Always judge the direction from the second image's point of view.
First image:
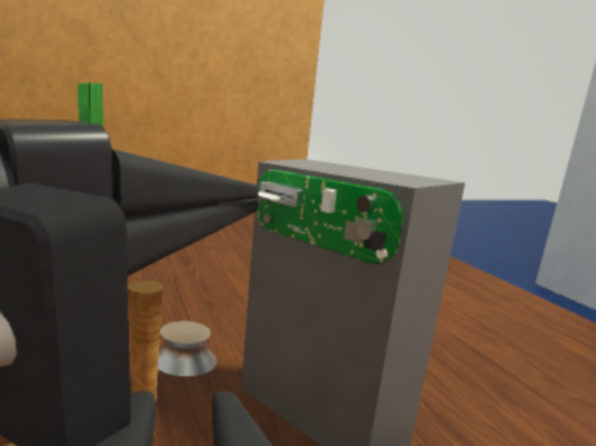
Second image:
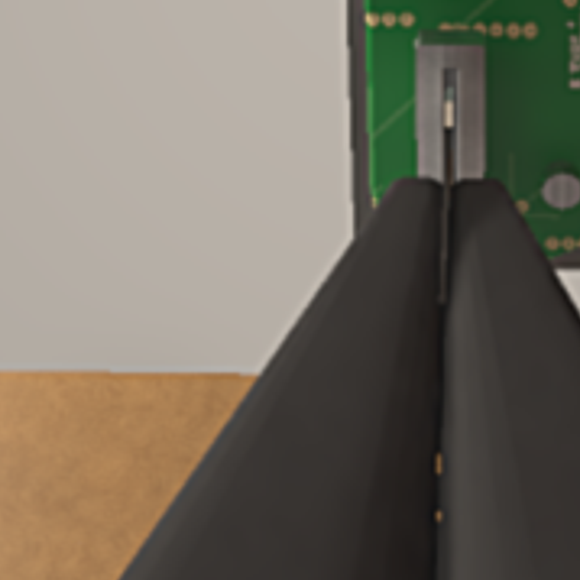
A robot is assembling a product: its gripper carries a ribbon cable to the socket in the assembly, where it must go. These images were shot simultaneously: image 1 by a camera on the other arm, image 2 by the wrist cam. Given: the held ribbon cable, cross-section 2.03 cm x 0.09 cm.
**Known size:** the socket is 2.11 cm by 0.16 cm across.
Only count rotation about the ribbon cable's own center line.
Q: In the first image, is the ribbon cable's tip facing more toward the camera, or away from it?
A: away
